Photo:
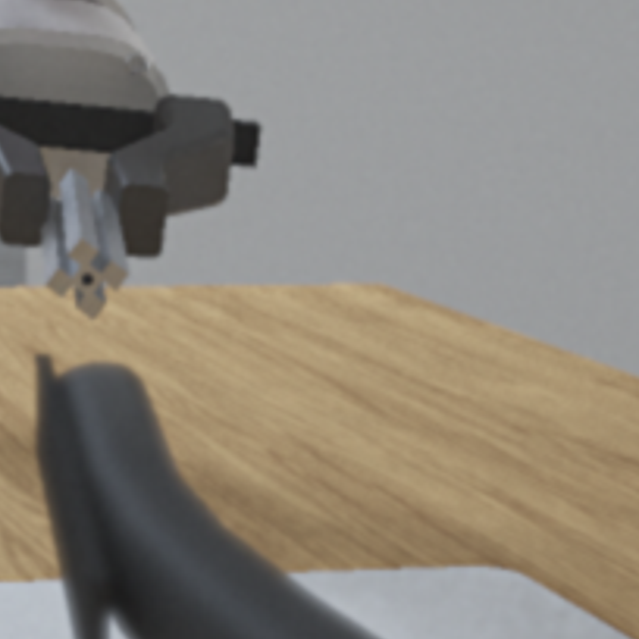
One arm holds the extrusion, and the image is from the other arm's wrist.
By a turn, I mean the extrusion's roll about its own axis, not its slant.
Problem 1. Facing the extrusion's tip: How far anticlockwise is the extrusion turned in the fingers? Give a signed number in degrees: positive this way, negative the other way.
-30.5
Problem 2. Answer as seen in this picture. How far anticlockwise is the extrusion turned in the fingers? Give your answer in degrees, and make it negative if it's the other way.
-30.5
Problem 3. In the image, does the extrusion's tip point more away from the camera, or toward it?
Toward
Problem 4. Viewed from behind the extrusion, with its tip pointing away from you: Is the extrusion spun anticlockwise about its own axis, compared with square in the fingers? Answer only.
Yes
